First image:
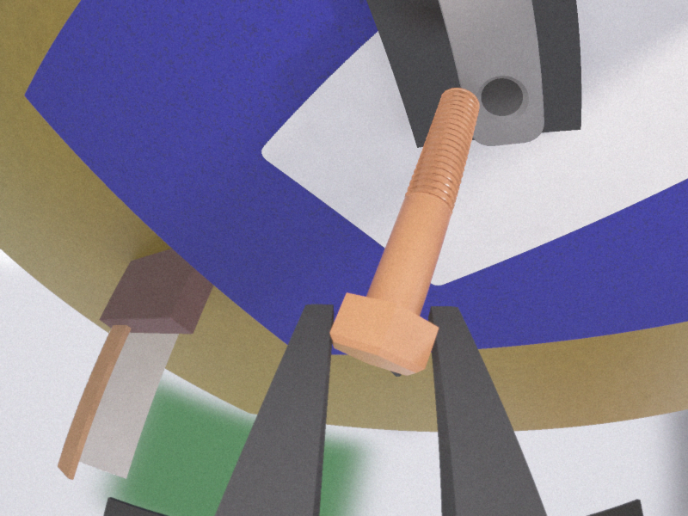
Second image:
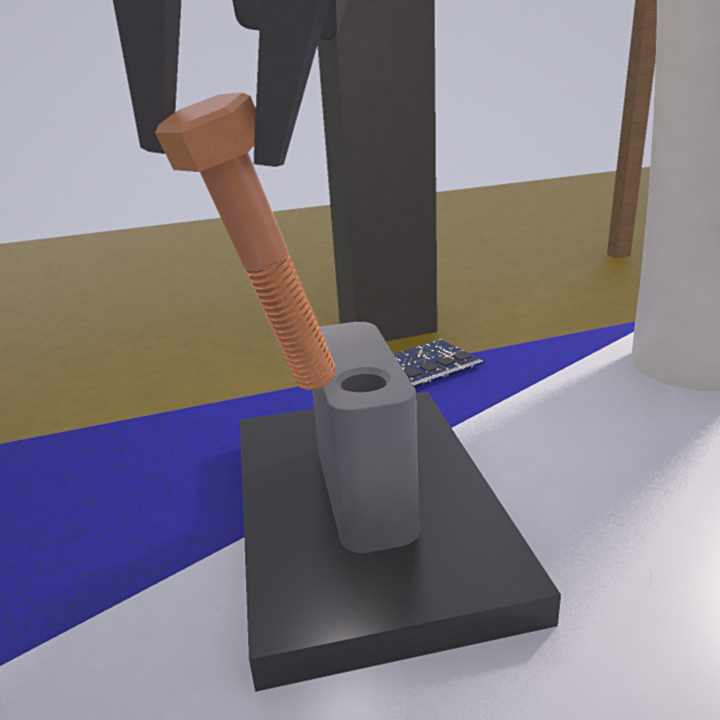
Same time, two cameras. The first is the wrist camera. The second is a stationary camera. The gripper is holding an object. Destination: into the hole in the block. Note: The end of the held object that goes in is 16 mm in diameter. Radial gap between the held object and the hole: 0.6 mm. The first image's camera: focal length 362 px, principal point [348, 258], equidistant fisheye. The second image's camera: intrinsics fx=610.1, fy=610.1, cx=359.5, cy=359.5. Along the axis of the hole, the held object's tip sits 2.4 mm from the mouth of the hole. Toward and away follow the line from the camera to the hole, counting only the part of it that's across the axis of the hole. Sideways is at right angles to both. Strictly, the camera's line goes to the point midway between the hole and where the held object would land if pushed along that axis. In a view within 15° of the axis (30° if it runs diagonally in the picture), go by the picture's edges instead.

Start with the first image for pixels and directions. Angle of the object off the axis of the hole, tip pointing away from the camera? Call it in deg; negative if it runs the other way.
-9

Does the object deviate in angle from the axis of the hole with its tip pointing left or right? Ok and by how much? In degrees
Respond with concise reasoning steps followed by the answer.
Tip at [460, 102]
50 mm back along its center line: [428, 203]
If it were straight, that would be at [467, 185]
The difference has a component of 44.5 px left
At about 3.31 px/mm, that's 44.5 / 3.31 = 13.4 mm
Its rear end leans asin(13.4 / 50) = 16° that way, so its tip points right
Answer: 16° right
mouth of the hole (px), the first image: [502, 100]
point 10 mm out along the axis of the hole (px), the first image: [506, 112]
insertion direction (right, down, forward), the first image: [0.19, -0.79, 0.59]
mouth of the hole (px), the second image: [363, 379]
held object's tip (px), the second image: [317, 377]
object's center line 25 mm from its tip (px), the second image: [294, 323]
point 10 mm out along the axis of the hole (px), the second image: [361, 355]
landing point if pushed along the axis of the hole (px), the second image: [317, 382]
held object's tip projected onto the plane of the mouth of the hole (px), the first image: [460, 100]
